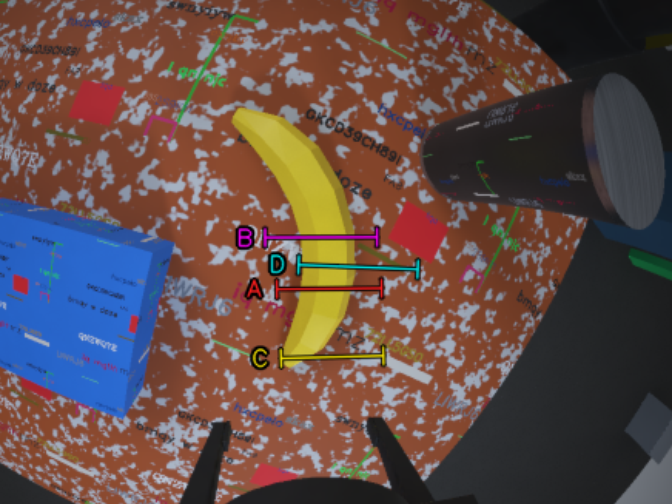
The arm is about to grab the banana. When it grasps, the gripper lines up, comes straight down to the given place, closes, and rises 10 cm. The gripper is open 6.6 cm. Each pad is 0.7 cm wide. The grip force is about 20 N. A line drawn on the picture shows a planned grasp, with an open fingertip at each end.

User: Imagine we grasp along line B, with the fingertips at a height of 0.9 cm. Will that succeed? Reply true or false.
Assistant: true
